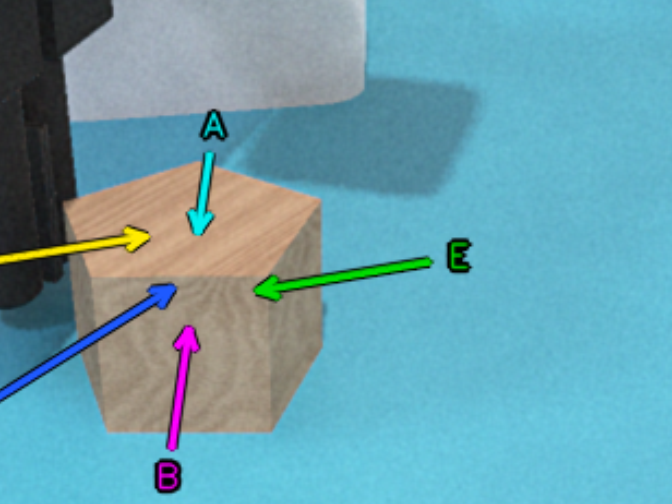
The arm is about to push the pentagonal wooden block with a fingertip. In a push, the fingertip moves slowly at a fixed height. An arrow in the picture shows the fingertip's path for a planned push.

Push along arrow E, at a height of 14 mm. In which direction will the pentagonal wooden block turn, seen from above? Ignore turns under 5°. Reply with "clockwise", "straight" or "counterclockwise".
straight
